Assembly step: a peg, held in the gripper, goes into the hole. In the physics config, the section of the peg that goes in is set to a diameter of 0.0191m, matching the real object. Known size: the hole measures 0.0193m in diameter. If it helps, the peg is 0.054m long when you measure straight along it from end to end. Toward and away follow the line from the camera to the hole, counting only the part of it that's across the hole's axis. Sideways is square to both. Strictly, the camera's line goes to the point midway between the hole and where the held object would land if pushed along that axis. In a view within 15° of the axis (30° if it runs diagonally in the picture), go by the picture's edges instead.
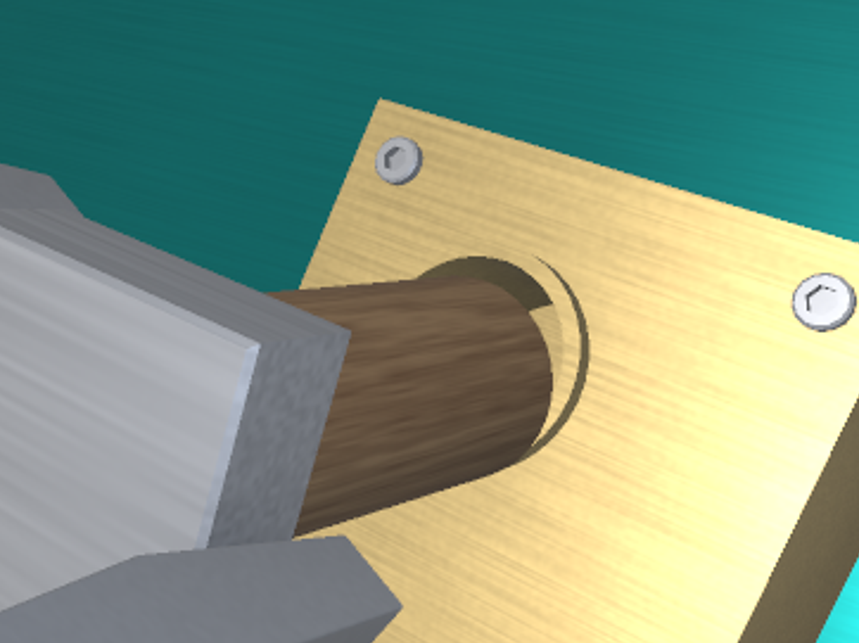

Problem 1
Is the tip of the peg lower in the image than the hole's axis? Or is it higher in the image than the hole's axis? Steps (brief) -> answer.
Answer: Tip at (455, 378), hole at (464, 355)
Gap along the axis ≈ 3.6 mm
Pushed straight in, it lands at (471, 384)
Its miss has a component of 24.6 px down in the image
Scale that way ≈ 10.55 px/mm
Offset = 24.6 / 10.55 = 2.3 mm
Answer: Lower
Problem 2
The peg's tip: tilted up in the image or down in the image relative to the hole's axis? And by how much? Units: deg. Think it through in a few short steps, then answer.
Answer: Tip at (455, 378)
50 mm back along its center line: (95, 451)
If it were straight, that would be at (134, 265)
The difference has a component of 188.4 px down in the image
At about 15.03 px/mm, that's 188.4 / 15.03 = 12.5 mm
Its tail end leans asin(12.5 / 50) = 14° that way, so its tip points up in the image
Answer: Up, 14°
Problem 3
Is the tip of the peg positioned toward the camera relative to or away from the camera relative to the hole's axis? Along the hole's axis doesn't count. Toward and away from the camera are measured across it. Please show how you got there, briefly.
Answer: Tip at (455, 378), hole at (464, 355)
Gap along the axis ≈ 3.6 mm
Pushed straight in, it lands at (471, 384)
Its miss has a component of 17.2 px toward the camera
Scale that way ≈ 9.64 px/mm
Offset = 17.2 / 9.64 = 1.8 mm
Answer: Toward
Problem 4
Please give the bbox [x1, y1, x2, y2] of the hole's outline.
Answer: [374, 256, 563, 455]
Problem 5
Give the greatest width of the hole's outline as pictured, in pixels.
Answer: 203 px
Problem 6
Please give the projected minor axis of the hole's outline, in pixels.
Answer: 183 px
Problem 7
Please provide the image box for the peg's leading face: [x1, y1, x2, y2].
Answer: [367, 276, 552, 479]
